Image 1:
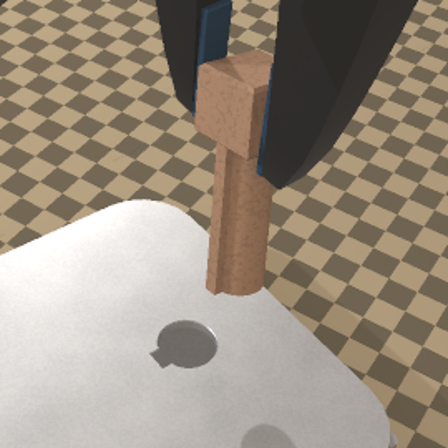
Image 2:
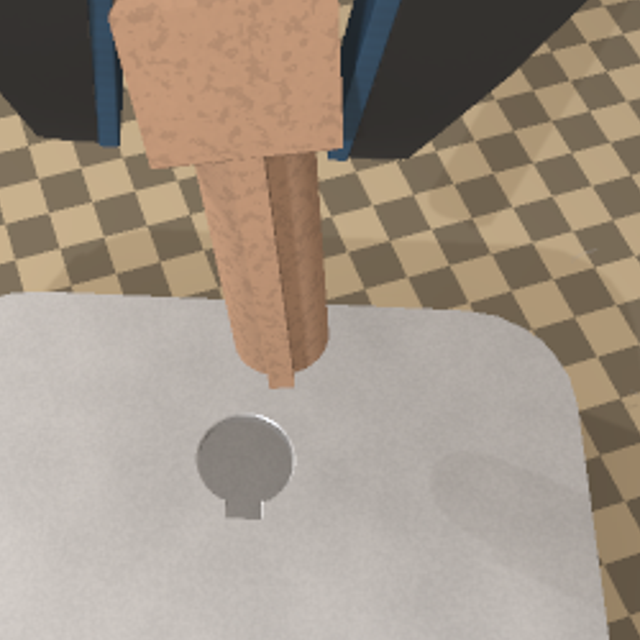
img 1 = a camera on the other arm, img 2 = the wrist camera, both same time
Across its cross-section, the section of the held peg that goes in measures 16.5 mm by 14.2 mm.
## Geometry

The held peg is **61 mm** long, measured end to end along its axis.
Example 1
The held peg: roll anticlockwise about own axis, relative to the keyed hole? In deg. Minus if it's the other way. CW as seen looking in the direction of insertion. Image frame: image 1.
+1.6
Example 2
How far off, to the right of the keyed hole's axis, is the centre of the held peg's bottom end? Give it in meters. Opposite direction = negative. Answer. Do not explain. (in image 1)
+0.011
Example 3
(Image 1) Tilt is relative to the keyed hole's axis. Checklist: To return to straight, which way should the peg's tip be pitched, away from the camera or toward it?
The tip should be pitched 12.8° away from the camera.
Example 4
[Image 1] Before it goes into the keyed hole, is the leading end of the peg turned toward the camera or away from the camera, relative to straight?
toward
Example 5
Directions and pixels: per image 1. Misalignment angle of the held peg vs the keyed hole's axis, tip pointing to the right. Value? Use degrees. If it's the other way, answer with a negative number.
+1.4
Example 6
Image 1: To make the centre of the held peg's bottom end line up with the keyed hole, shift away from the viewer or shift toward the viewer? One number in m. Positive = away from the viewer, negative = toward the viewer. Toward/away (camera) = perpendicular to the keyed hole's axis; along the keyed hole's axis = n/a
-0.005
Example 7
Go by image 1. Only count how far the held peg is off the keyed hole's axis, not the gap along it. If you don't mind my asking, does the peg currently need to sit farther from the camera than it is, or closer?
closer
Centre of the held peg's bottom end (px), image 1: (236, 280)
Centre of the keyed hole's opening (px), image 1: (187, 343)
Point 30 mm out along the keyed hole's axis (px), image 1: (194, 265)
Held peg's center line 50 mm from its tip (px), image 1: (252, 109)
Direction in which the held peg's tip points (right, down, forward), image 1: [-0.06, 0.93, 0.37]
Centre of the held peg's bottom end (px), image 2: (281, 336)
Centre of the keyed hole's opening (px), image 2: (245, 458)
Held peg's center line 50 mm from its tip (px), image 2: (237, 38)
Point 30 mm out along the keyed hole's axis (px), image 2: (257, 378)
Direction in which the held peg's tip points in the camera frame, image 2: [0.16, 0.51, 0.84]
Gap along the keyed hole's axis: 0.021 m
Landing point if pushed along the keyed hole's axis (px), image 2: (270, 396)
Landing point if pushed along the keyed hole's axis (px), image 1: (230, 333)
